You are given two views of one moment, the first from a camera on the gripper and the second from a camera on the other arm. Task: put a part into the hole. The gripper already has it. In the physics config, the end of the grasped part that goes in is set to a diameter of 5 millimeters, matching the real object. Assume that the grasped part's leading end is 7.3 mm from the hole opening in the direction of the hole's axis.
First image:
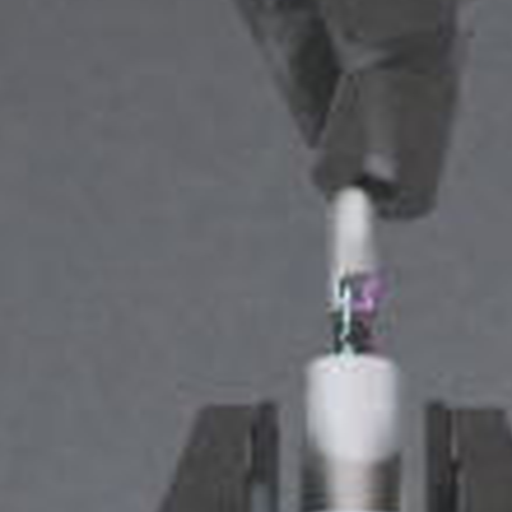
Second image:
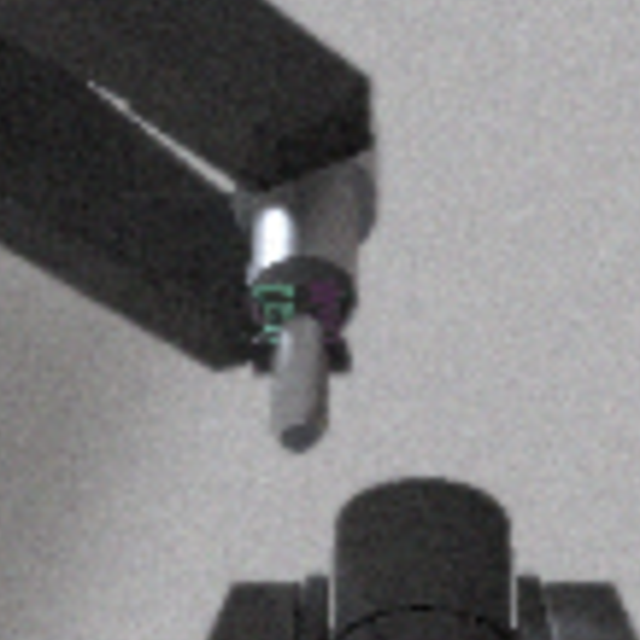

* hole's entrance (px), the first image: (373, 188)
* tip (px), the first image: (352, 195)
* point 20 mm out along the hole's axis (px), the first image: (331, 342)
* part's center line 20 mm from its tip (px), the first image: (352, 368)
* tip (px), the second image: (298, 439)
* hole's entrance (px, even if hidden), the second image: (422, 528)
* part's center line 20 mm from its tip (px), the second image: (303, 303)
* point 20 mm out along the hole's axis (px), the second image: (422, 345)
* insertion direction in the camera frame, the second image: [0.00, 0.75, -0.66]
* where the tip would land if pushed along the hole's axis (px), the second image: (294, 509)
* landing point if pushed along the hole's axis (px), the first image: (367, 139)

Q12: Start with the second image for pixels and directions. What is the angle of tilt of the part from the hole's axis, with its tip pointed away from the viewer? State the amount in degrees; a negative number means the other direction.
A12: -14

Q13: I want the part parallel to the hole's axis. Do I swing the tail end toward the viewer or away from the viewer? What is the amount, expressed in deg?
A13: 14° toward

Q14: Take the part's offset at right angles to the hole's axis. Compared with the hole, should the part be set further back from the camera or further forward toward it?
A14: Further back

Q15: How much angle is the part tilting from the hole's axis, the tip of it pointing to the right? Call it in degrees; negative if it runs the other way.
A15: 1
